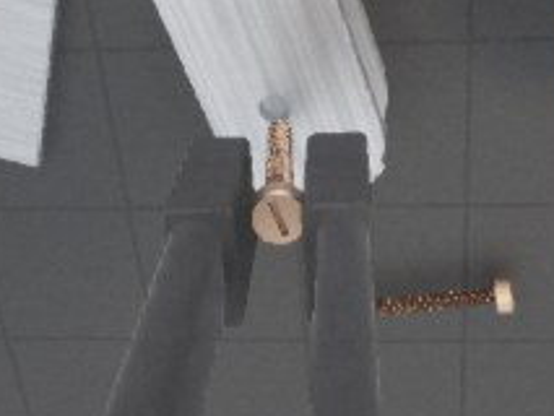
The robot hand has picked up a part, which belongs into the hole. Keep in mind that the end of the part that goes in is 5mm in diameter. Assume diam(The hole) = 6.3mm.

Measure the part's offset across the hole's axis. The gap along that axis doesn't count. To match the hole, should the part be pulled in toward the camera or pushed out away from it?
Pulled in
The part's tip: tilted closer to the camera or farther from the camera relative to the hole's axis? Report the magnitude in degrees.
farther, 7°
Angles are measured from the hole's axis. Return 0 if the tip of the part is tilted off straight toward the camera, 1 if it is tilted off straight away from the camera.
1
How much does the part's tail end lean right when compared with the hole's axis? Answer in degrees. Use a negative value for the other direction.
6
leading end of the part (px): (279, 131)
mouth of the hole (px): (274, 109)
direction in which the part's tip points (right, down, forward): [-0.05, -0.43, 0.90]
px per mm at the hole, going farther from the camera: 4.6
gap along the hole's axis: 3.5 mm
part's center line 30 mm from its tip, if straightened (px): (256, 212)
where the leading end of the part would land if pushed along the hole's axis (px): (282, 123)
